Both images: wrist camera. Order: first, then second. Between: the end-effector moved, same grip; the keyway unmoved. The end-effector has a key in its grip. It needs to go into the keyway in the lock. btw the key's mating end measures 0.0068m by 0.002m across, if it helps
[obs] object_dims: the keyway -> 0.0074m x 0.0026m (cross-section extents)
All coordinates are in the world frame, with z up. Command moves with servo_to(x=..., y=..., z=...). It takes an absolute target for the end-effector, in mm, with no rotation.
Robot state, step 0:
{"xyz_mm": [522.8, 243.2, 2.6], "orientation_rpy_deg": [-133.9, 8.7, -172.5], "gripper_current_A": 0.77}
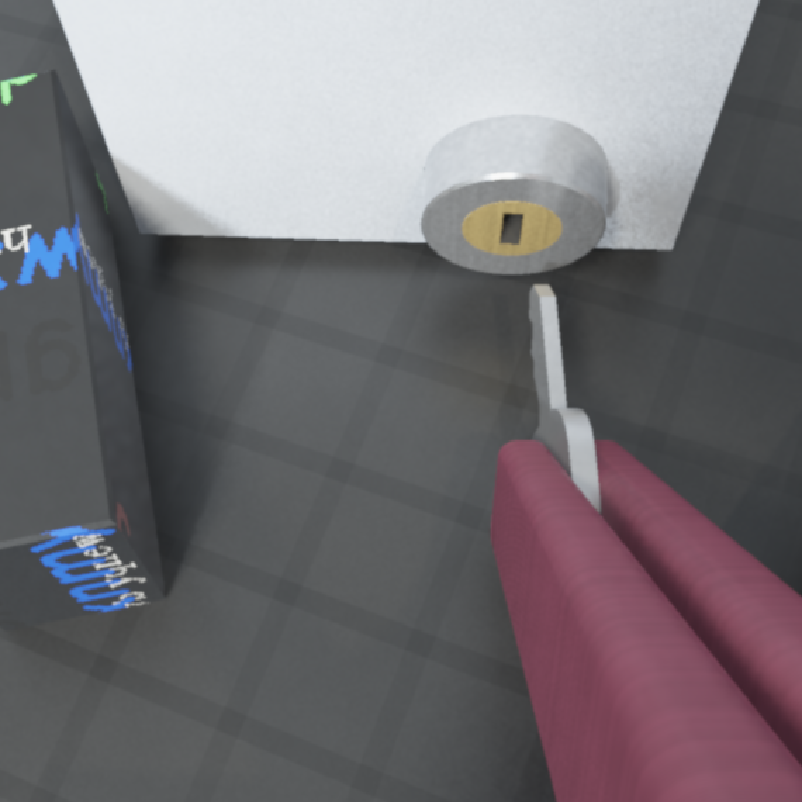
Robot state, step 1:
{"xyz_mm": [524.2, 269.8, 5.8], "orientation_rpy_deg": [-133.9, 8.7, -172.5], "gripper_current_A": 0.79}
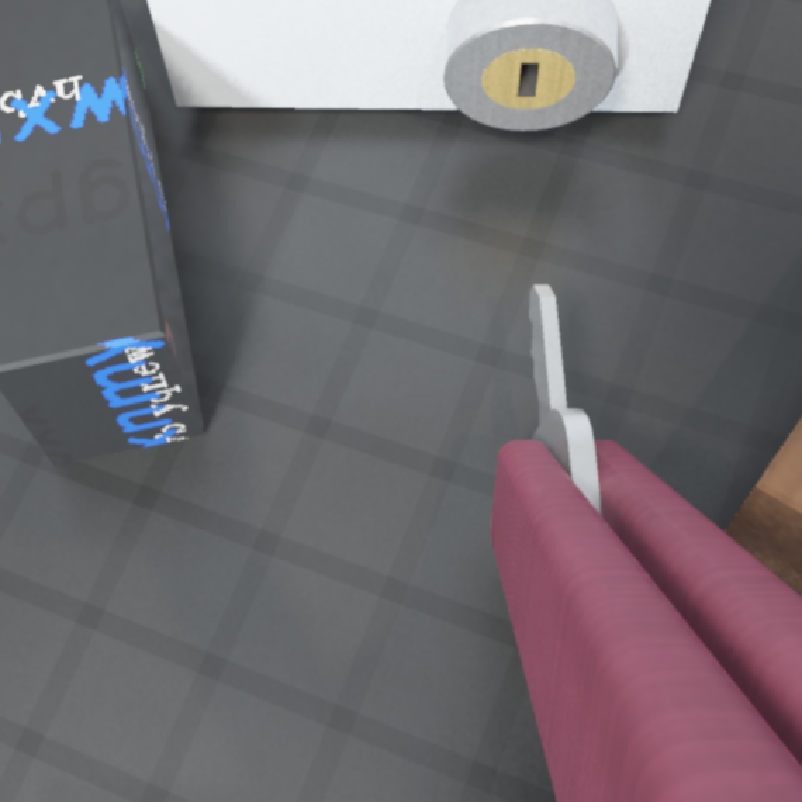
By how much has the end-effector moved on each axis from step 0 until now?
[1.4, 26.6, 3.2]
